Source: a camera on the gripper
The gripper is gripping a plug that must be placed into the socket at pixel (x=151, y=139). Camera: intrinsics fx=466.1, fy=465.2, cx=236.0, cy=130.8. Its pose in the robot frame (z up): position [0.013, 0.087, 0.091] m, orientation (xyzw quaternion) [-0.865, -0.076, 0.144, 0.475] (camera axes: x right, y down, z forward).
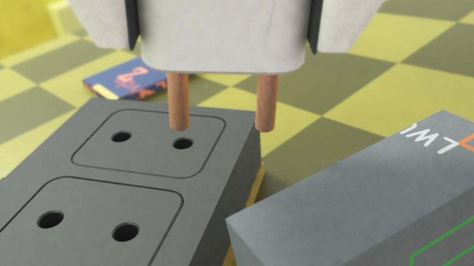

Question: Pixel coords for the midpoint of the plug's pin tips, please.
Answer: (222, 127)

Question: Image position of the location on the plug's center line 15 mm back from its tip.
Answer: (223, 67)

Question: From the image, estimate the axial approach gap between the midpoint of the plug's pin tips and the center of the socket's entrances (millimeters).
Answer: 15.9

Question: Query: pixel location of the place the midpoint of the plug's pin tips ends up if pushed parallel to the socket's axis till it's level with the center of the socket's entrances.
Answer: (227, 183)

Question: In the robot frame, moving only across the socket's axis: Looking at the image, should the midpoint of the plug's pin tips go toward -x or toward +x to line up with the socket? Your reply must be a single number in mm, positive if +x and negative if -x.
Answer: -26.5

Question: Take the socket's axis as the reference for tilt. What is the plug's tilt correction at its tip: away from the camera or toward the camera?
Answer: The tip needs 2° toward the camera.

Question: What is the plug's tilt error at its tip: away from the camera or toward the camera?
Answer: The tip is off by 2° away from the camera.

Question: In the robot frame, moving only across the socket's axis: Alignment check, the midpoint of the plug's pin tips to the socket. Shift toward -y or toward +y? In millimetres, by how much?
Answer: 14.3 mm +y

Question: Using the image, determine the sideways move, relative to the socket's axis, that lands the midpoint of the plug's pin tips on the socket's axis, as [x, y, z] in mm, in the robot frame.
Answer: [-26.5, 14.3, 3.1]

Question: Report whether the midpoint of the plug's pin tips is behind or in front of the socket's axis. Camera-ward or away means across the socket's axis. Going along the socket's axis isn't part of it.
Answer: In front

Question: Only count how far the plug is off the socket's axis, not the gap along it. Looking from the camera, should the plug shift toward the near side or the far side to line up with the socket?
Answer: Far side

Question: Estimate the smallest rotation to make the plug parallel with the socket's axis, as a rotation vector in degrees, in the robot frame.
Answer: [1, -5, 0]

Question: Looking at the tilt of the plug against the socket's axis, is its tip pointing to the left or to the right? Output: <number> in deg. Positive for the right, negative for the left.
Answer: -5

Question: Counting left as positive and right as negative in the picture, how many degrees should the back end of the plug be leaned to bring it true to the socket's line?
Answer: 5°

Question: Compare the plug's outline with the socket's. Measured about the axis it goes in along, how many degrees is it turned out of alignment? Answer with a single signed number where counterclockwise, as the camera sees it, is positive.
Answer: +17 degrees

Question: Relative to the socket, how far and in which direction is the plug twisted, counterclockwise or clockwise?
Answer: It's twisted 17° counterclockwise.

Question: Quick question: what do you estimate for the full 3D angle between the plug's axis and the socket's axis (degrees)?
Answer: 5
